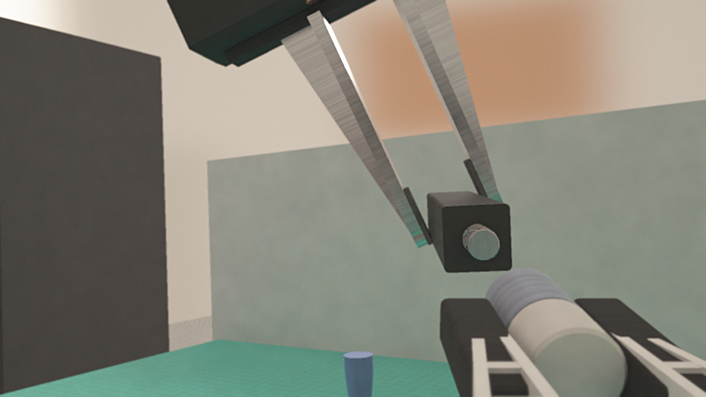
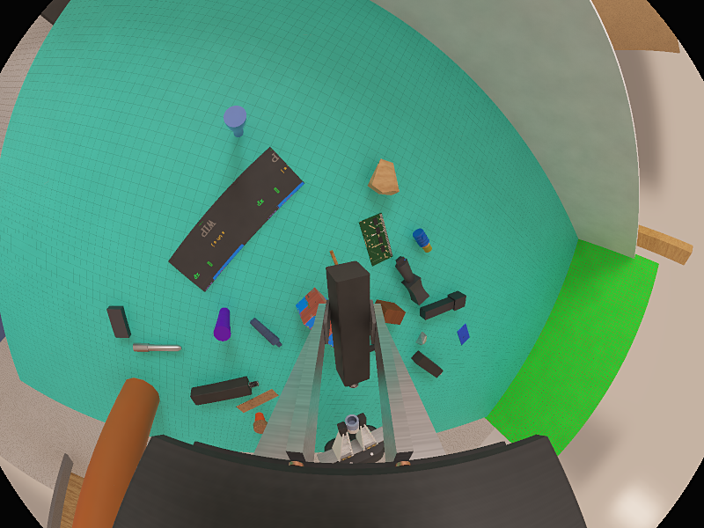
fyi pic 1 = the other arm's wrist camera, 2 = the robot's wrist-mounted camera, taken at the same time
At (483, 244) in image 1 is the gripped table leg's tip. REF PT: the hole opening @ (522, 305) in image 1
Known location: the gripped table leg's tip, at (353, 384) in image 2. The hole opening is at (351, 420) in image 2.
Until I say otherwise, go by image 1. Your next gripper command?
Tilt the gripped table leg's tail end 4 degrees left and 7 degrees toward the top of the picture, pivoting on its tip. Shift the gripped table leg 7.7 mm left and 6.6 mm toward the top of the picture. Then push it straight in.
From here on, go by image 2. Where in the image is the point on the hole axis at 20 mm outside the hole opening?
(351, 413)
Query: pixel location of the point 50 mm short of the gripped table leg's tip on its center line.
(351, 344)
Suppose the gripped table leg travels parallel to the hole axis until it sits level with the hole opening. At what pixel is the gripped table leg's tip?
(355, 412)
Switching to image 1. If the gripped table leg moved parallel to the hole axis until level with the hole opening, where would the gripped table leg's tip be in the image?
(559, 337)
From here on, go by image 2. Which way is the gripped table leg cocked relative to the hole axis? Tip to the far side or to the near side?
near side
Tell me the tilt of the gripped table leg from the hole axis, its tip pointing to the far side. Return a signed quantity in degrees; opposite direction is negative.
-8
